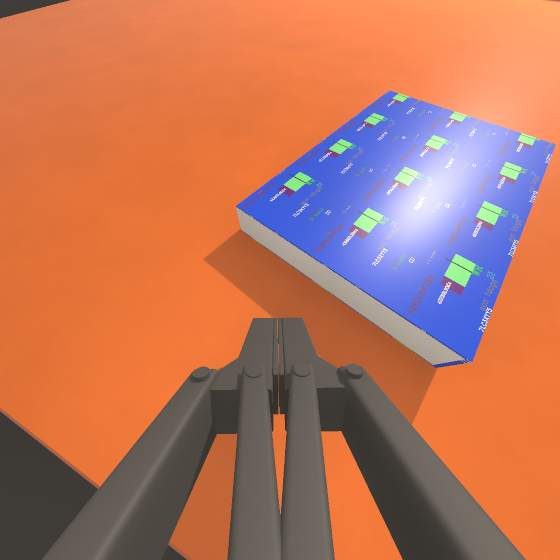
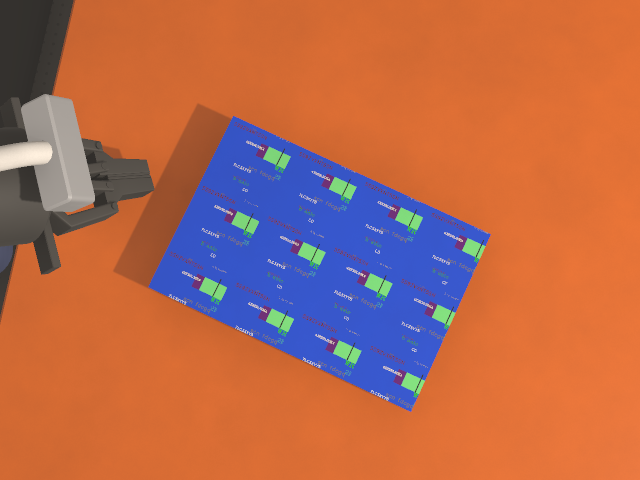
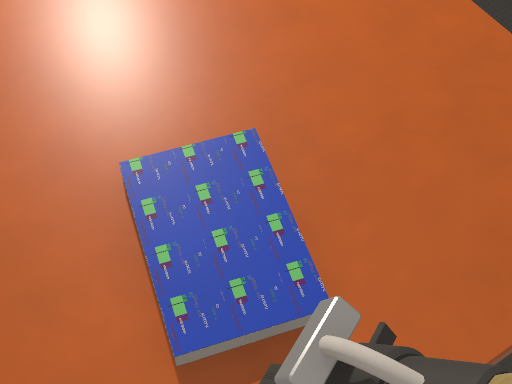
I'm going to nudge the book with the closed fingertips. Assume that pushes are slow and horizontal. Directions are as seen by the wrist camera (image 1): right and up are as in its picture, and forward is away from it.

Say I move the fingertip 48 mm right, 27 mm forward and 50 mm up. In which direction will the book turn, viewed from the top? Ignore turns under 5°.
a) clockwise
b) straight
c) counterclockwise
b

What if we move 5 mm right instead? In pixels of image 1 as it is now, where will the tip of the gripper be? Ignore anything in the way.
(288, 333)

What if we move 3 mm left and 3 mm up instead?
(272, 326)

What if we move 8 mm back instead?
(277, 337)
